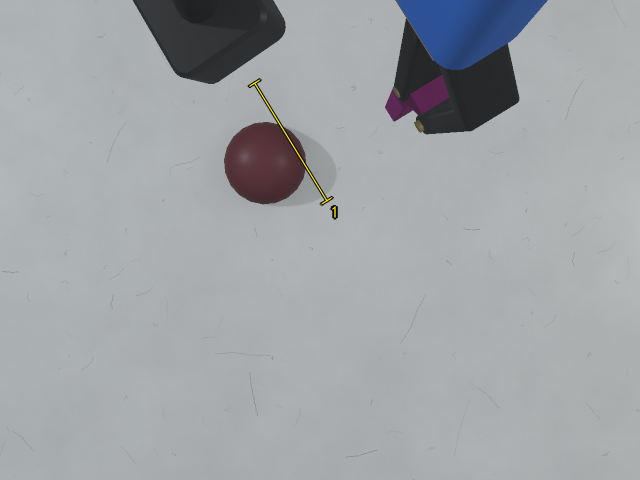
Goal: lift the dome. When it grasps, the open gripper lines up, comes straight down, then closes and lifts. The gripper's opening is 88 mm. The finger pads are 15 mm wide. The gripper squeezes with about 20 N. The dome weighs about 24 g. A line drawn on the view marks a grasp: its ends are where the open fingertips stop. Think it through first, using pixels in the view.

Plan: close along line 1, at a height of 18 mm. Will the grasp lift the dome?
Open fingertips: (254, 83) and (326, 200)
Way in: clear.
The fingers overlap it by 6 mm from their tips.
They meet a corner or a slope.
That's too steep for friction to hold.
Answer: No.
